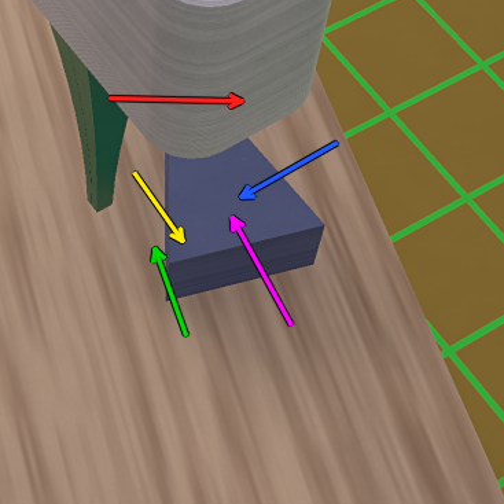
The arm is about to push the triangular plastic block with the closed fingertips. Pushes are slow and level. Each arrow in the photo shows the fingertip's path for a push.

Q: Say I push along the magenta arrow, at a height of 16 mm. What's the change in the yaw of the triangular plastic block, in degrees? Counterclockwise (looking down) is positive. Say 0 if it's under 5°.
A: 0
